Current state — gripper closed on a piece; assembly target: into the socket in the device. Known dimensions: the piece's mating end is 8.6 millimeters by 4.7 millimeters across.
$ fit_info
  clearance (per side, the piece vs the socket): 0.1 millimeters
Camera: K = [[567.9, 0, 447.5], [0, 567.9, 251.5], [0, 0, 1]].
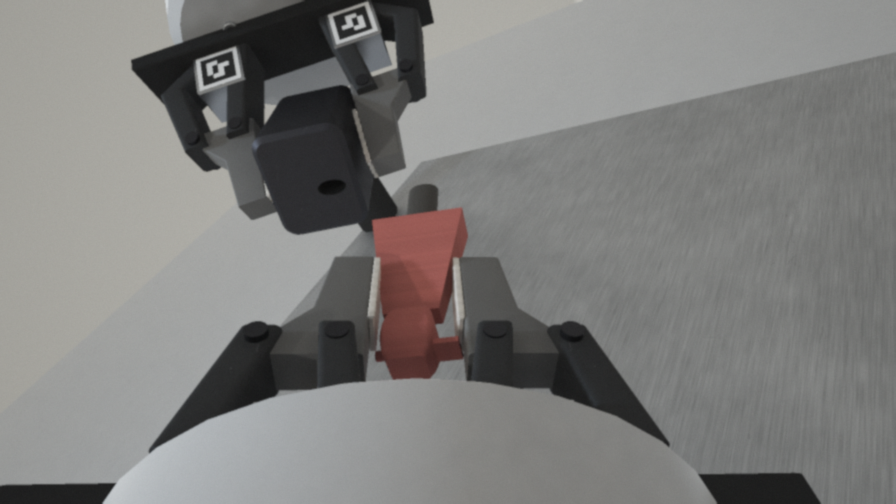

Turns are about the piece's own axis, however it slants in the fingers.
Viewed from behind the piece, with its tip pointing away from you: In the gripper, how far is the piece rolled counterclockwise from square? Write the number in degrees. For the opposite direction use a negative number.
13.0
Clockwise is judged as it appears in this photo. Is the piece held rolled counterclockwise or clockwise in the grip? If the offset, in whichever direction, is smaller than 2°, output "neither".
Counterclockwise
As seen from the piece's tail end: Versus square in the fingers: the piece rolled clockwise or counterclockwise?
Counterclockwise
